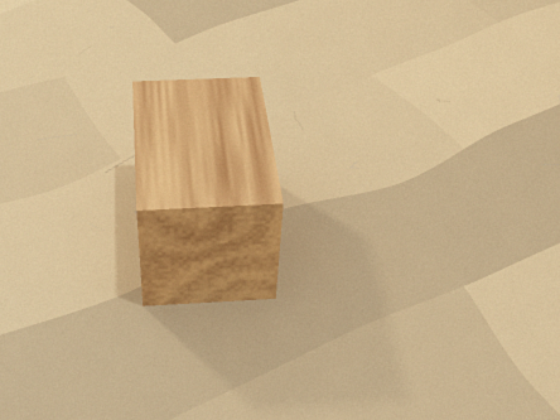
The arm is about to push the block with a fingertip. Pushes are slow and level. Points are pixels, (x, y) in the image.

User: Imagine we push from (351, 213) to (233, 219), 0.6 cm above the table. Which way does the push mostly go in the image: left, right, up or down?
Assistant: left

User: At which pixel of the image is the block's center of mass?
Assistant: (203, 188)

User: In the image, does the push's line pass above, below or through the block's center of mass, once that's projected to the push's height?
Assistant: Through it

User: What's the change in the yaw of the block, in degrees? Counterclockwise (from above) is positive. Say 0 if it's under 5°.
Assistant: 0
